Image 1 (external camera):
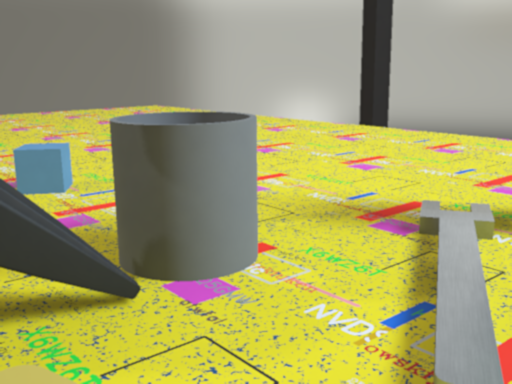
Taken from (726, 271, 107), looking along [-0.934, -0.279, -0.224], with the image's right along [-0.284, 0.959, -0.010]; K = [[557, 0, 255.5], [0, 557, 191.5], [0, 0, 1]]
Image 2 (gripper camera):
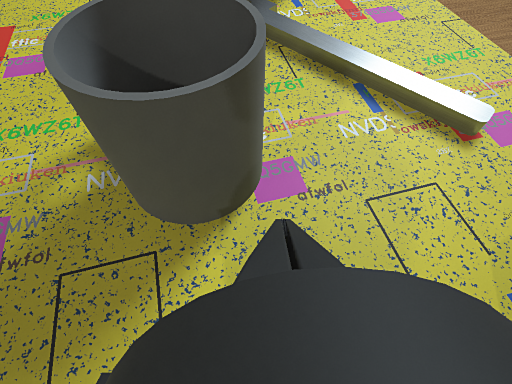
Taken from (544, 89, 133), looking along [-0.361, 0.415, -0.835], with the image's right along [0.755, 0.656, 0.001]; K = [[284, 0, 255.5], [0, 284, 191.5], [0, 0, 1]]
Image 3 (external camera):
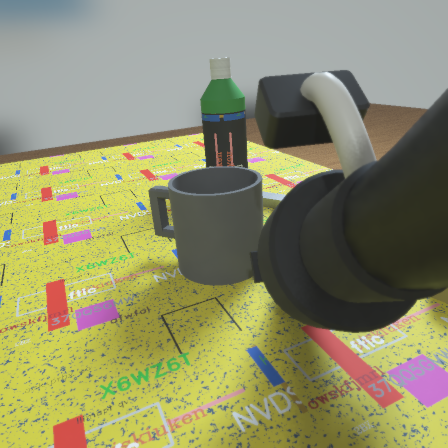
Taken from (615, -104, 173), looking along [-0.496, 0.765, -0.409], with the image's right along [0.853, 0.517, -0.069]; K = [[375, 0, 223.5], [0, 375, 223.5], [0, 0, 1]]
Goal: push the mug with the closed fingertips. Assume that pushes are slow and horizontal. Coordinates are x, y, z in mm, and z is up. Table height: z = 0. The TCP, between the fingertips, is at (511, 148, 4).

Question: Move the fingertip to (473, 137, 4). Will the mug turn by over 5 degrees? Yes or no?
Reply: Yes

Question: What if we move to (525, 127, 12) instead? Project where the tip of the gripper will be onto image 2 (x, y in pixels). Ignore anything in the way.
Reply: (279, 267)
